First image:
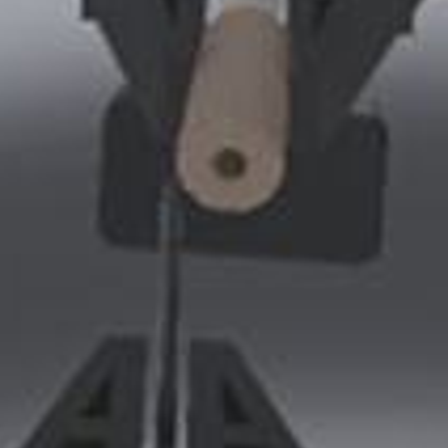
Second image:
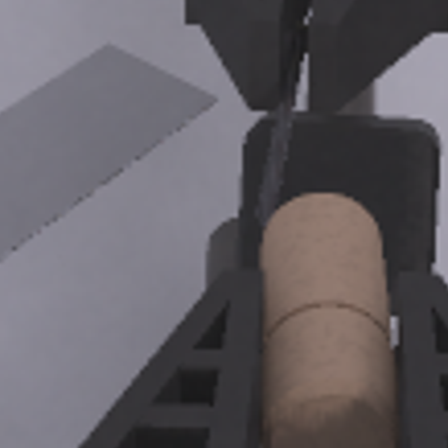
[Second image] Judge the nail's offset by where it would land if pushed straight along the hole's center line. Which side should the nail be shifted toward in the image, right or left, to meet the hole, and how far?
Right, 6.0 mm

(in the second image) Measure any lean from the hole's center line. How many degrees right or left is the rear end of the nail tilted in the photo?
5° right.

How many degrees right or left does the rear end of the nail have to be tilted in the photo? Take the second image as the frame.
5° left.

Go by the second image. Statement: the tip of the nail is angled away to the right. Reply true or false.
false

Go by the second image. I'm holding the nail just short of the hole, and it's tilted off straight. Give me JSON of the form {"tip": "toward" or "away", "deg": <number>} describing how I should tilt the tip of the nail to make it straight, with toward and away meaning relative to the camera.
{"tip": "away", "deg": 3}

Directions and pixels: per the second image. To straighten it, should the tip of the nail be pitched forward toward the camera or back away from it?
The tip should be pitched back away from the camera.

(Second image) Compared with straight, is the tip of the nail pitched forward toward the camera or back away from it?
The tip is pitched forward toward the camera.
